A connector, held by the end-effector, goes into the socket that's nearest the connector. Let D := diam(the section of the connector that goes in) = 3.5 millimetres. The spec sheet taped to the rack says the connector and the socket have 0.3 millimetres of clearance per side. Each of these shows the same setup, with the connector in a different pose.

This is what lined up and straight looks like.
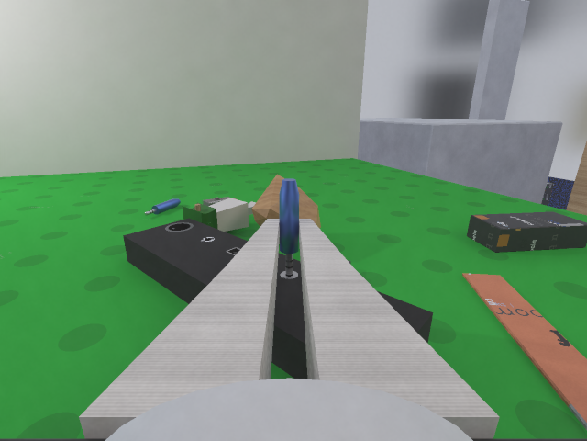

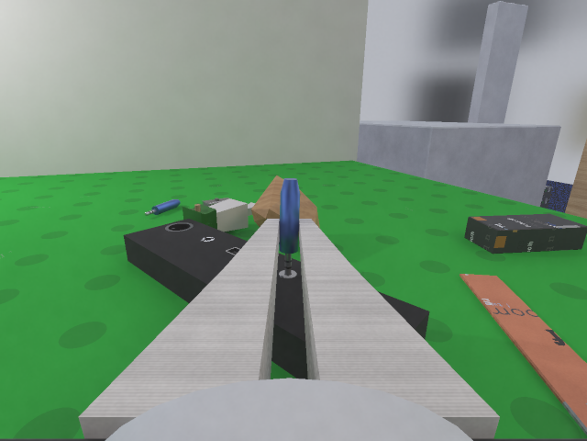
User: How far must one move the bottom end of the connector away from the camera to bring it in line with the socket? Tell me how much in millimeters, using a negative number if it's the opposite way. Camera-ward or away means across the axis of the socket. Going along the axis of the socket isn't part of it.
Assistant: 3

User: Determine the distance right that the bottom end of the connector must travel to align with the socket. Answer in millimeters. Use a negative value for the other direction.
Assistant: 0

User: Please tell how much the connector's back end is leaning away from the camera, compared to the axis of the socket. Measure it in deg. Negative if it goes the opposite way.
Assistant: 2

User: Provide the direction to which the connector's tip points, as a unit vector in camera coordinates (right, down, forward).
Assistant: [-0.03, 0.96, 0.29]

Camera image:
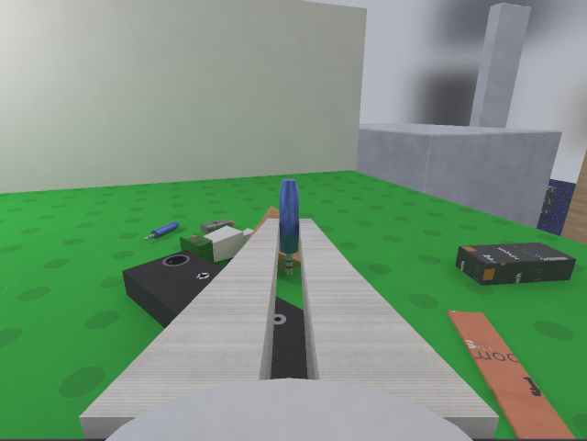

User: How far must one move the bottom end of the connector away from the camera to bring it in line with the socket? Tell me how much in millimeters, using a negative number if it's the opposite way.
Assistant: 0

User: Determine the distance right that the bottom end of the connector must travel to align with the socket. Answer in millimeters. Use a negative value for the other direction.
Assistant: -6

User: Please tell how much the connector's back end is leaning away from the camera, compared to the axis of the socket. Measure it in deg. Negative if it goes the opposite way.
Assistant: 0

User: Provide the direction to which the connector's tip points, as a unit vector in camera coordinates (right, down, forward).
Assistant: [0.00, 0.94, 0.33]

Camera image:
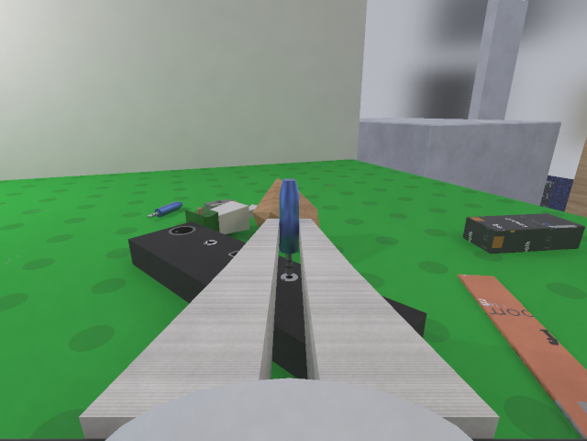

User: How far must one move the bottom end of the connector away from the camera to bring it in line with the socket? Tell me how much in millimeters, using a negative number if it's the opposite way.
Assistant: 5

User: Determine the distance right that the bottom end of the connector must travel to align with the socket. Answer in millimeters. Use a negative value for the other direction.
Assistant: 0

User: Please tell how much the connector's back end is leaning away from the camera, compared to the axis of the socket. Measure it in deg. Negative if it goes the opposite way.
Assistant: 0

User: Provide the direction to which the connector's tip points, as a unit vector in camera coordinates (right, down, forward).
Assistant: [0.00, 0.94, 0.33]

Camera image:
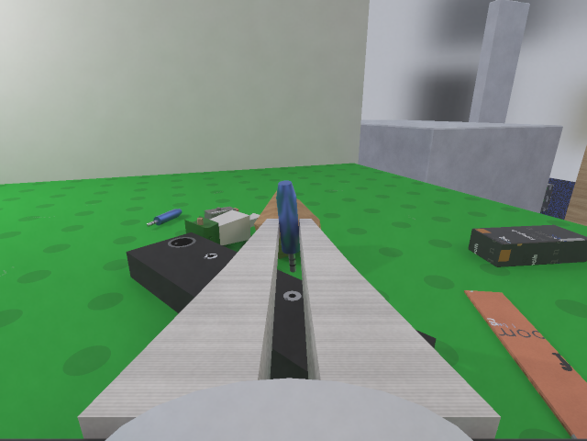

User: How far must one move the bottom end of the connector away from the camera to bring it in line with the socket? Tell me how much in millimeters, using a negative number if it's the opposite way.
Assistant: -7

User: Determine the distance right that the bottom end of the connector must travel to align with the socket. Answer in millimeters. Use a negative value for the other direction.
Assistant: 0

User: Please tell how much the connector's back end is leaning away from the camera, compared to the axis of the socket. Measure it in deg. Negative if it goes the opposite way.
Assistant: -8

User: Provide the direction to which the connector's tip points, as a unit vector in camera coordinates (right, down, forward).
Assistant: [0.08, 0.89, 0.46]

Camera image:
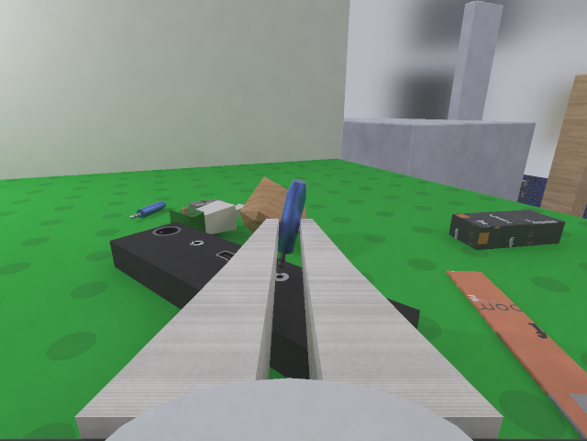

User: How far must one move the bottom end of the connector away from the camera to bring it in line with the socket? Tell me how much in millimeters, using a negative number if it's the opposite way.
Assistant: 1

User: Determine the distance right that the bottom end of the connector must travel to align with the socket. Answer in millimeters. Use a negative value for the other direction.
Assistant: 0

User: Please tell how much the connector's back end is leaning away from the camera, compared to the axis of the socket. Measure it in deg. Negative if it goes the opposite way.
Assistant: -2

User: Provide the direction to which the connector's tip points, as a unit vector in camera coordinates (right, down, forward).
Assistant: [-0.20, 0.92, 0.35]
